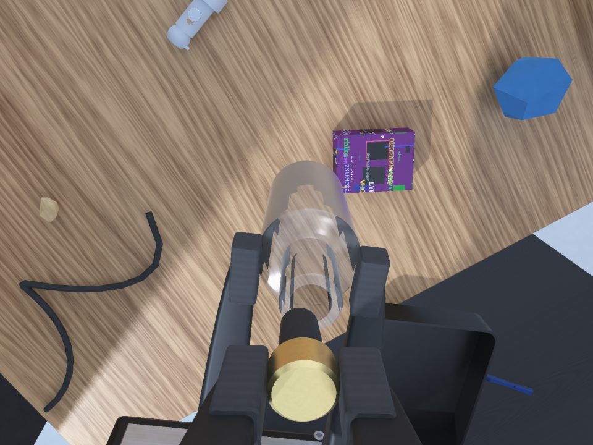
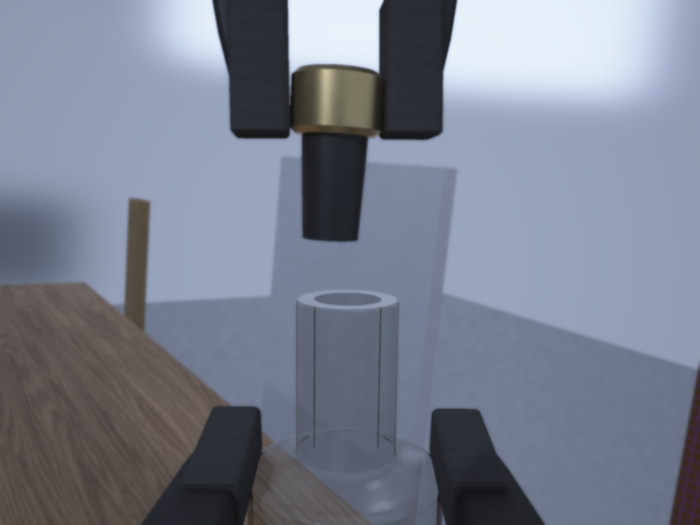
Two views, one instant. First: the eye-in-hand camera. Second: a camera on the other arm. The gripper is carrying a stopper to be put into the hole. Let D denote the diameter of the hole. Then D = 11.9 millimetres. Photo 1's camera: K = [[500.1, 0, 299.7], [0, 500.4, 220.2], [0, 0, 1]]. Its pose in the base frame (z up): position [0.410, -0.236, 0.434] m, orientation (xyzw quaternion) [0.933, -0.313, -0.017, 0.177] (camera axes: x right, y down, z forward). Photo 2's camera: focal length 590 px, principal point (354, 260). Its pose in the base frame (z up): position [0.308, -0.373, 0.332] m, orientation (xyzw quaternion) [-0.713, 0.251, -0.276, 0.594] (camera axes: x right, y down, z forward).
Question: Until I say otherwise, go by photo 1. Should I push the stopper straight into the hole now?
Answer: No. Swing the stopper's back end 2 degrees left, pivoting on its tip. Shift the stopper 3.3 mm right. Then push it straight in.
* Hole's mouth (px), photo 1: (310, 303)
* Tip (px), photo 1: (299, 324)
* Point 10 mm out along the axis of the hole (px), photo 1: (311, 321)
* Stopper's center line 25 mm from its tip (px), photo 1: (303, 385)
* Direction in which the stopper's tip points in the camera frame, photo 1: [-0.04, -0.33, 0.94]
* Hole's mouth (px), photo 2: (347, 298)
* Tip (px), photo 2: (330, 238)
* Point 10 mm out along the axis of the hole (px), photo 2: (348, 242)
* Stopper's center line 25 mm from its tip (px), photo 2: (337, 89)
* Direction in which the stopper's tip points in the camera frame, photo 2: [-0.05, 0.99, 0.14]
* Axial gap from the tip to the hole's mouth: 10.7 mm
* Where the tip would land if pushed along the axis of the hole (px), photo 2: (329, 299)
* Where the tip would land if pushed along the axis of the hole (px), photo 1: (299, 304)
